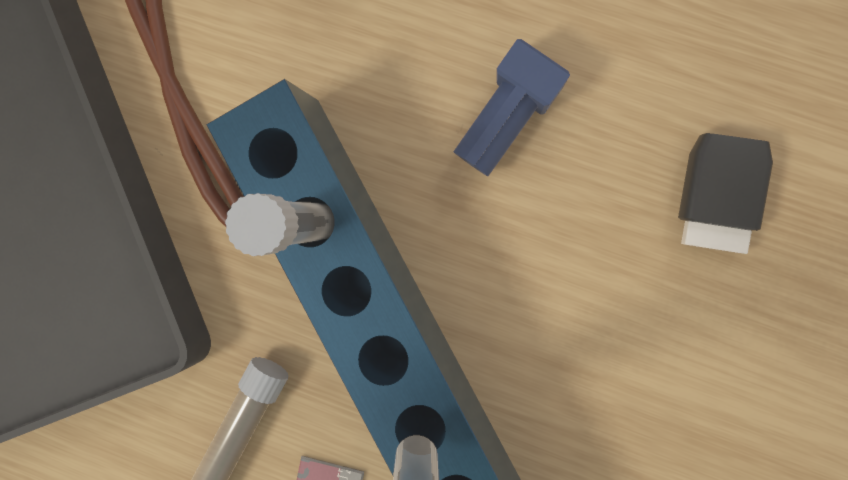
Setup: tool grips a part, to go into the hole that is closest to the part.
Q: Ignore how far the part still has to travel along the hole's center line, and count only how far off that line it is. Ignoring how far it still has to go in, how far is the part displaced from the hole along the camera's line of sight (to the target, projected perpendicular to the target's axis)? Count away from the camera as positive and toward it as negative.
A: +2 mm
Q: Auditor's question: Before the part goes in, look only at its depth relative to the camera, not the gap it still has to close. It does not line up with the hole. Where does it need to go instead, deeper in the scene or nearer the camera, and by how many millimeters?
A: Nearer the camera, 2 mm
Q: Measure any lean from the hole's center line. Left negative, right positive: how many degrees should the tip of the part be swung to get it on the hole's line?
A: 6°
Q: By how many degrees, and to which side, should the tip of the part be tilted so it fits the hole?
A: 6° to the right
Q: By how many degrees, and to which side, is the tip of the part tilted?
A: 6° to the left
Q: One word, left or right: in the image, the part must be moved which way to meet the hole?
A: left
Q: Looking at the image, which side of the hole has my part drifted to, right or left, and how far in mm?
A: Right, 1 mm
